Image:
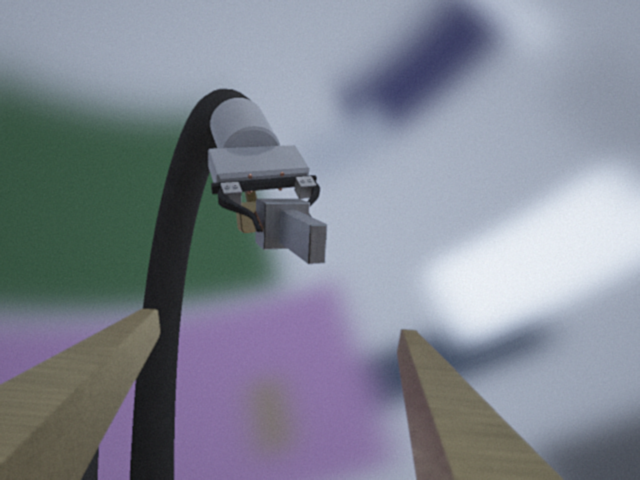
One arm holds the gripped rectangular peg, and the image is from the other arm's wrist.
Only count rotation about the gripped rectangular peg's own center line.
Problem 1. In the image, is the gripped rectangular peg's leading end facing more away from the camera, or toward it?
Toward
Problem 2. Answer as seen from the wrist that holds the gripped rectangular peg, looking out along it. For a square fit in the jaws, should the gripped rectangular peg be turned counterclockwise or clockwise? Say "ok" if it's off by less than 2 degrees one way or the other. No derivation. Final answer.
Clockwise
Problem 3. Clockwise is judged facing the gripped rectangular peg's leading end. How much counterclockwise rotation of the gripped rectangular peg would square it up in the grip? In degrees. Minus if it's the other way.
6
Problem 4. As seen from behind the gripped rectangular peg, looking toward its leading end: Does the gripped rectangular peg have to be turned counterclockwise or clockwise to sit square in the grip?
Clockwise
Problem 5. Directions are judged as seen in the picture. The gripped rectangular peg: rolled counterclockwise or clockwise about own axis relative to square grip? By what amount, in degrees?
6 degrees clockwise
